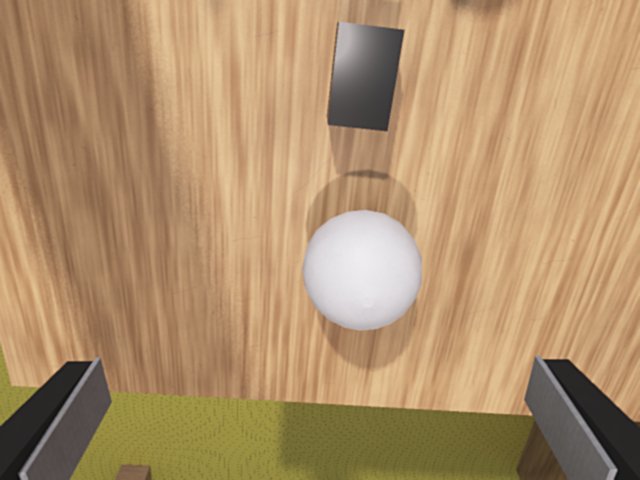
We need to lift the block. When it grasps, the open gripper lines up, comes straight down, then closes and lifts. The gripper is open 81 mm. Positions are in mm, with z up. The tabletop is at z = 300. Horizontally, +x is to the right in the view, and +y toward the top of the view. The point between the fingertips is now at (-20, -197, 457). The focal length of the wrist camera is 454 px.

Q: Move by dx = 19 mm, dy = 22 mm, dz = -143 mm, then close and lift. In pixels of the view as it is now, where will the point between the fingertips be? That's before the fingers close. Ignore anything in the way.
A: (358, 120)

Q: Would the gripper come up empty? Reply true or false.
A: false
